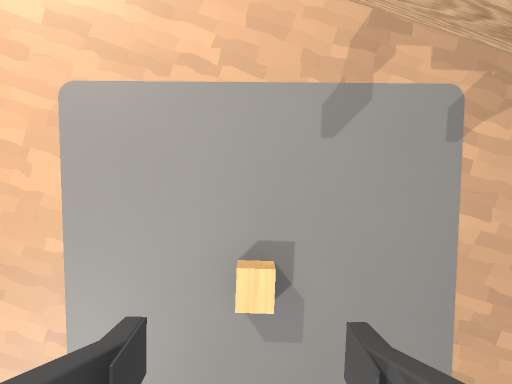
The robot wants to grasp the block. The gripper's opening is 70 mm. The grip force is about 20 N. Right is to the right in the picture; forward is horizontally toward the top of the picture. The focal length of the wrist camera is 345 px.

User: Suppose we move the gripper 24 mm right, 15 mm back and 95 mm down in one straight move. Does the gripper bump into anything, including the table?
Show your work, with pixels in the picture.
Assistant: Path of the gripper's tip: (246, 347) to (287, 292)
Height above the table: 120 mm to 25 mm
Nothing is in the way.
Answer: No

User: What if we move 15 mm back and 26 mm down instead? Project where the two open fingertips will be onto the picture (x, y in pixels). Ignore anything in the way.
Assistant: (166, 347) and (328, 351)

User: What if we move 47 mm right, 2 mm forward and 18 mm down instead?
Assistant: (276, 317) and (448, 321)

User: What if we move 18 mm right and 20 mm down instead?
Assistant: (205, 319) and (375, 323)

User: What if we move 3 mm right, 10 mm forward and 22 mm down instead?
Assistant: (170, 294) and (339, 298)

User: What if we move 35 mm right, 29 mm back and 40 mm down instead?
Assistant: (247, 359) and (394, 363)

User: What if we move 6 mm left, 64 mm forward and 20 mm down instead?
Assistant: (144, 163) and (320, 169)

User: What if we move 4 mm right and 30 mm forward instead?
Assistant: (156, 262) and (358, 267)
